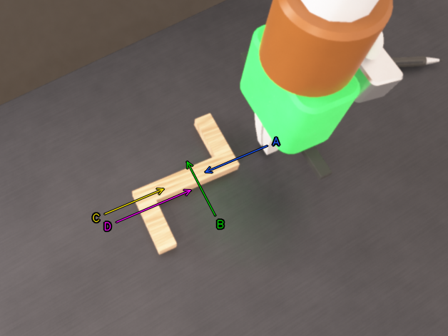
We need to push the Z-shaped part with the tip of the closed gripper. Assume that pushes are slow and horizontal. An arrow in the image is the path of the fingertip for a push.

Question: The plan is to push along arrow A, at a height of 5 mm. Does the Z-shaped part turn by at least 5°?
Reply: No.

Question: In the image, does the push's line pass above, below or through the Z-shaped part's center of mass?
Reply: Through it

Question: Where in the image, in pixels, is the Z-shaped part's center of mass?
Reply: [186, 180]

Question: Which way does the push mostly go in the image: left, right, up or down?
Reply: left

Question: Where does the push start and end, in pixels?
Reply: From [267, 145] to [205, 172]
